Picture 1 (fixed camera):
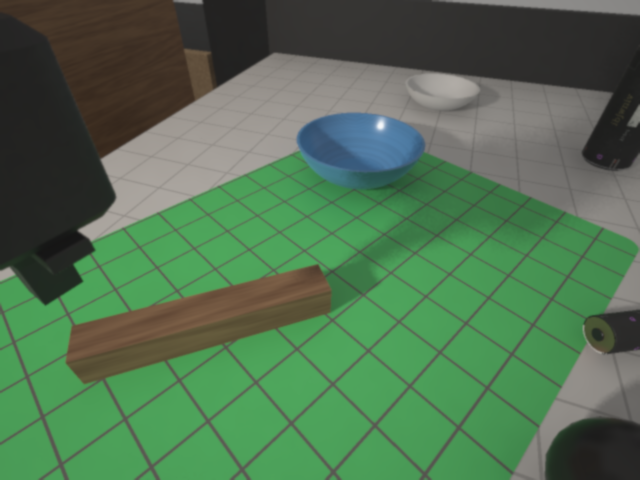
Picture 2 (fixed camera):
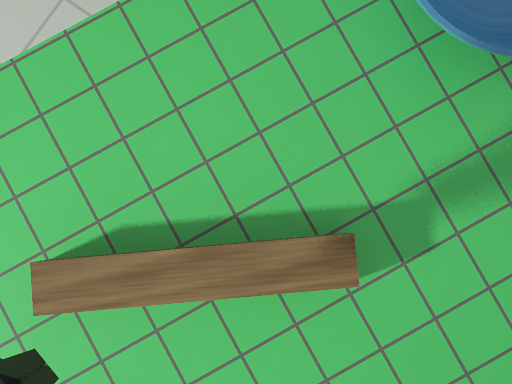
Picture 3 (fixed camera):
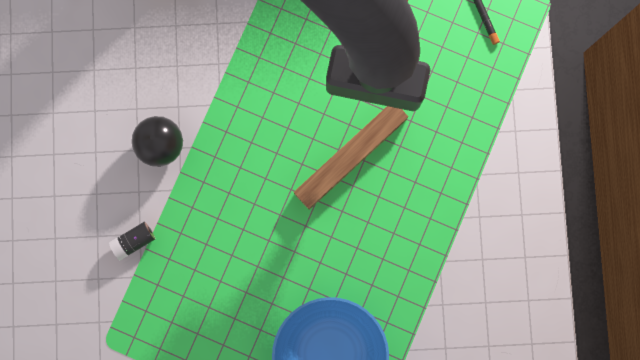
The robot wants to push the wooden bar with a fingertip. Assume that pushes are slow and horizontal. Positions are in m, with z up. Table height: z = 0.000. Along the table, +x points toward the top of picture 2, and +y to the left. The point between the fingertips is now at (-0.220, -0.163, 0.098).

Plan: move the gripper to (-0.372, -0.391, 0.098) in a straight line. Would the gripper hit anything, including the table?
No.
